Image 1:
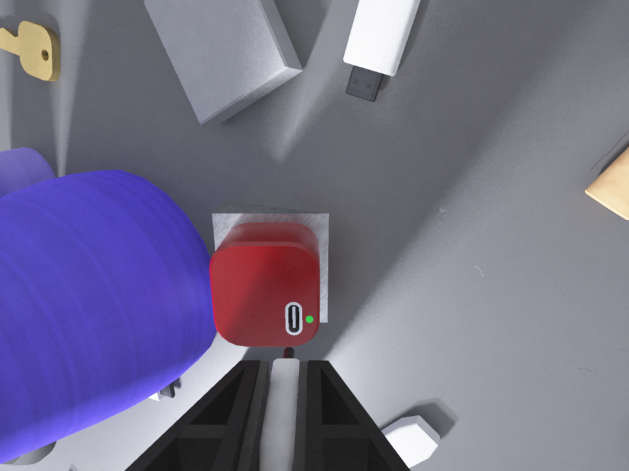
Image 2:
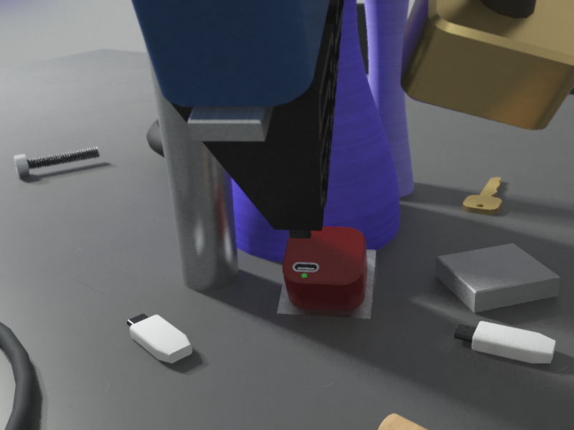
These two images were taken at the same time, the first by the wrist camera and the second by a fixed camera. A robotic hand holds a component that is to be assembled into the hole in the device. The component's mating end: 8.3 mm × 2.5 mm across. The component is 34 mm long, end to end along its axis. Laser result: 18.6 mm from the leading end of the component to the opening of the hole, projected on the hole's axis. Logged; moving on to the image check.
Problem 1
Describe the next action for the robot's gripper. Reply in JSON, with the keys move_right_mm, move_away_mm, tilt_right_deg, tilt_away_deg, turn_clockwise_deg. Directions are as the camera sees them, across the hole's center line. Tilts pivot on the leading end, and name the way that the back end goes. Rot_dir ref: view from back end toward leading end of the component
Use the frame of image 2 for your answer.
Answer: {"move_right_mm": 0.0, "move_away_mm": 0.0, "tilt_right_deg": 0, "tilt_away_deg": 0, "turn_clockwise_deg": 0}
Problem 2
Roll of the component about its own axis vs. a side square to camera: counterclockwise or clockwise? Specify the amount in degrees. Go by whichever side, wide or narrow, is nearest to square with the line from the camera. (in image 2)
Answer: 15° clockwise
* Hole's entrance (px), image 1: (293, 318)
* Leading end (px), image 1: (289, 361)
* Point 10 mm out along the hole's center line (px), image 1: (291, 339)
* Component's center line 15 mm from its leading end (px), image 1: (284, 411)
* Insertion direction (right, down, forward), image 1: [0.00, -0.32, 0.95]
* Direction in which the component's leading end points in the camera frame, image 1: [0.00, -0.32, 0.95]
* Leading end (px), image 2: (300, 236)
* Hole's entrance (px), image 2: (305, 267)
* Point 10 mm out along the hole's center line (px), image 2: (303, 250)
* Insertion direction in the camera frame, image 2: [0.13, 0.68, 0.73]
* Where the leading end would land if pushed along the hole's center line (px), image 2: (305, 267)
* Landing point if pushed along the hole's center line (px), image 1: (293, 318)
